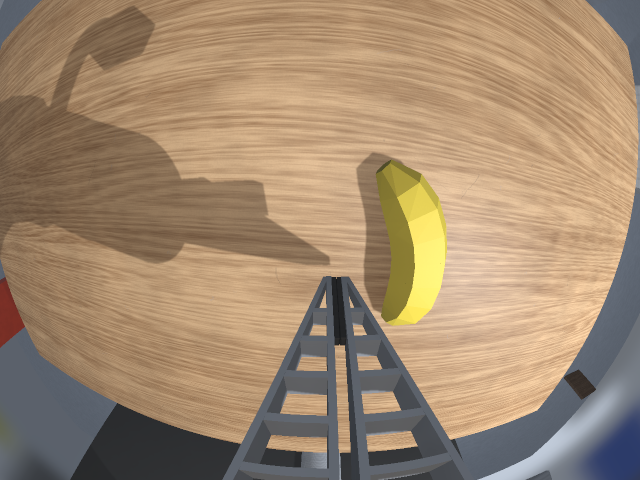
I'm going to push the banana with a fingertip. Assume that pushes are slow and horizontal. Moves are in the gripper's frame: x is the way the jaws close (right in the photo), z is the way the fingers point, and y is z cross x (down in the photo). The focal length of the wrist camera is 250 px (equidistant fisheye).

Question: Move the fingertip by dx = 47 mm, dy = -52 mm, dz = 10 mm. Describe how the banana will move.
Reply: It slides, and turns clockwise by about 35° (seen from above).

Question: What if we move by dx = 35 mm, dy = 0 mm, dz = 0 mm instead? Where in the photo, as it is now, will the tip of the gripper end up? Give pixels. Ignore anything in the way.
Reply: [402, 279]
